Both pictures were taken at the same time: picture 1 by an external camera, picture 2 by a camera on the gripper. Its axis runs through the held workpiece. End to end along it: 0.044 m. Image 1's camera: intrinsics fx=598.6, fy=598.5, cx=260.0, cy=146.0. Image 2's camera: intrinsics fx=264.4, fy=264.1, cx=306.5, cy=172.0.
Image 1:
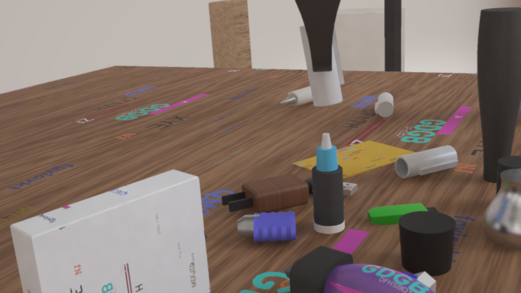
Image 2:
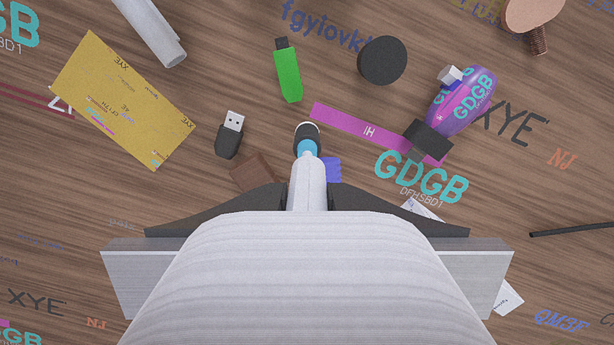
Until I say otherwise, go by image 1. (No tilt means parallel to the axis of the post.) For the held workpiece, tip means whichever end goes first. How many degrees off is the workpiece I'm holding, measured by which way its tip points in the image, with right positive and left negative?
8°

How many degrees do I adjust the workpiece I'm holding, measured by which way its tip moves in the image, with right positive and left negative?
-8°

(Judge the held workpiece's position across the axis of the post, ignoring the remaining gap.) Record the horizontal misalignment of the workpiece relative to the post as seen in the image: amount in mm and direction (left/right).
1.9 mm right

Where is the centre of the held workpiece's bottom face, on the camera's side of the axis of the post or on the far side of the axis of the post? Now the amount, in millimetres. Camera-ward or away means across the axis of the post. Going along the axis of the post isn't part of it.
0.7 mm to the camera's side
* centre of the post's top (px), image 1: (325, 133)
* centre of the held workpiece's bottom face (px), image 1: (328, 103)
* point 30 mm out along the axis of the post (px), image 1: (324, 81)
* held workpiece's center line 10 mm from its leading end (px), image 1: (325, 85)
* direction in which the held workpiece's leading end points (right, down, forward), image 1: [0.20, 0.95, 0.23]
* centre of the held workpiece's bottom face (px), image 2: (308, 169)
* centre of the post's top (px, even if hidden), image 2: (307, 160)
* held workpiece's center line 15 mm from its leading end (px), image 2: (307, 187)
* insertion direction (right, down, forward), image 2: [0.00, -0.39, 0.92]
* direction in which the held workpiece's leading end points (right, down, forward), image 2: [0.03, -0.52, 0.85]
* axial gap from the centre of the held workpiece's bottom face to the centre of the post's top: 17.8 mm
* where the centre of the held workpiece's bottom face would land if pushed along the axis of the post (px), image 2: (308, 157)
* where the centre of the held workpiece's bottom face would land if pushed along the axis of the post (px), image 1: (329, 134)

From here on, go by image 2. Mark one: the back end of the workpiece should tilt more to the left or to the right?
right

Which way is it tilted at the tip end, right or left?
right
